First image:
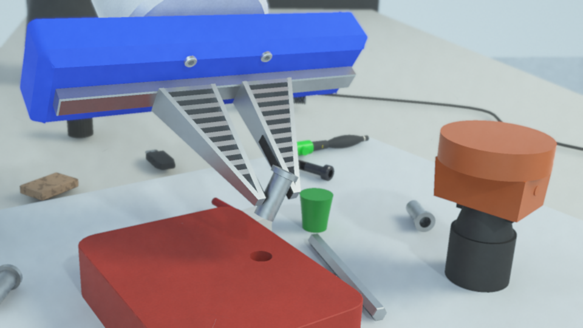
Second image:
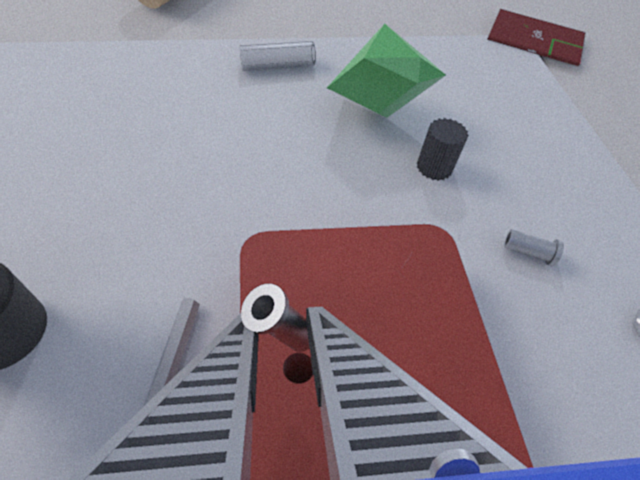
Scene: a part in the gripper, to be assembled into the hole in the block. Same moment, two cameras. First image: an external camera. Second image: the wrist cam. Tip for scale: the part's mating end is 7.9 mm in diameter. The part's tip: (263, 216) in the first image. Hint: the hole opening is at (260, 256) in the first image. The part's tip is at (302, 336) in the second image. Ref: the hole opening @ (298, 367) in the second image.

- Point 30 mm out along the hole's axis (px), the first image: (263, 183)
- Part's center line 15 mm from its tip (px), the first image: (281, 180)
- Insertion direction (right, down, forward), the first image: [-0.04, 0.94, 0.34]
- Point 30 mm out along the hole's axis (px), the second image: (302, 321)
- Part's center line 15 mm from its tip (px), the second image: (272, 314)
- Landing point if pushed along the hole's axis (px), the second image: (300, 361)
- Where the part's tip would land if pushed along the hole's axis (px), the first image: (262, 258)
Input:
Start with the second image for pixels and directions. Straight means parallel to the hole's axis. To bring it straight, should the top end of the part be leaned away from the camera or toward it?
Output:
Lean it 5 degrees away from the camera.
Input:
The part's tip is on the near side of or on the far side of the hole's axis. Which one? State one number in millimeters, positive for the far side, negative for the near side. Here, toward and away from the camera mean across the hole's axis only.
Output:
1.9
